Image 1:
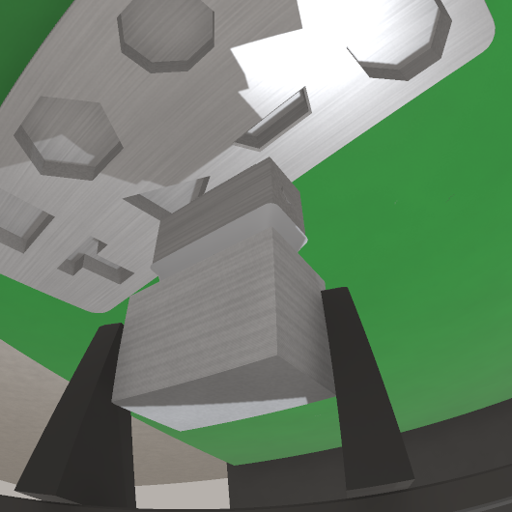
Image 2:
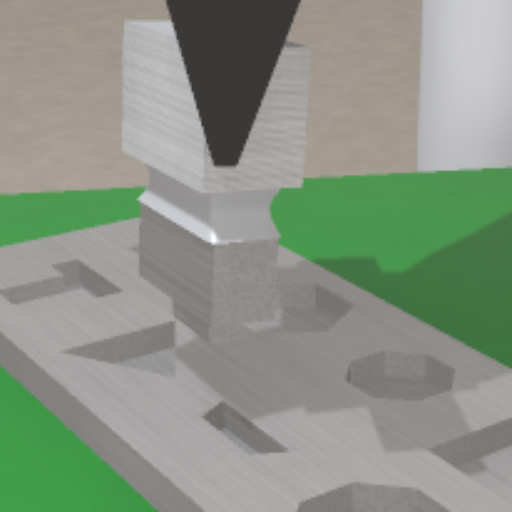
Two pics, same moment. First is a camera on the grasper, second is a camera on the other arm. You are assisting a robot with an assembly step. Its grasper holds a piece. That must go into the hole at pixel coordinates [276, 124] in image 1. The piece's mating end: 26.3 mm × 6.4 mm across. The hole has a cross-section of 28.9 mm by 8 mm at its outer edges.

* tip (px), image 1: (228, 189)
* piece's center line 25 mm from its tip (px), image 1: (225, 250)
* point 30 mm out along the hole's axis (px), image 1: (294, 187)
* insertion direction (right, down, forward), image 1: [-0.06, -0.79, 0.61]
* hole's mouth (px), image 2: (241, 427)
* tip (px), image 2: (202, 327)
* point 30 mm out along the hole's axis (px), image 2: (239, 306)
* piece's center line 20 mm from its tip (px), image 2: (205, 244)
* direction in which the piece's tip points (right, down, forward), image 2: [-0.07, 0.94, 0.32]
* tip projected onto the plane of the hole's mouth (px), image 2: (204, 389)
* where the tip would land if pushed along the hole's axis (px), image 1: (224, 156)
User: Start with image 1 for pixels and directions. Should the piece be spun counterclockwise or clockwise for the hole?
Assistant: Counterclockwise
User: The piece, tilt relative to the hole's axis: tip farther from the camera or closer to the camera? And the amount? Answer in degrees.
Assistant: 3.4 degrees farther
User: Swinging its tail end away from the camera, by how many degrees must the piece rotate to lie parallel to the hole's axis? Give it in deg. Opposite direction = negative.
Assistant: +3.4
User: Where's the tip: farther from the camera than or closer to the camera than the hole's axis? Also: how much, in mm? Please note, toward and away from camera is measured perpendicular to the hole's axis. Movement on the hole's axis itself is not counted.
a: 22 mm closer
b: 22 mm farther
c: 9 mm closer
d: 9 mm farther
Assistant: d
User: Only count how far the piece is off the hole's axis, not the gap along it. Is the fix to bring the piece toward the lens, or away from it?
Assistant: Toward the lens, 9 mm.
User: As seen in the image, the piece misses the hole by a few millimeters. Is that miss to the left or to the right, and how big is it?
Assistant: To the left, 19 mm
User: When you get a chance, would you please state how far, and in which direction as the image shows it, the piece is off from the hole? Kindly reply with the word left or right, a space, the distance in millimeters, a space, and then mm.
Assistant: left 19 mm
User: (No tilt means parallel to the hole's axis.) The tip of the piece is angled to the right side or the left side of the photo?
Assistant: It is angled to the right side.
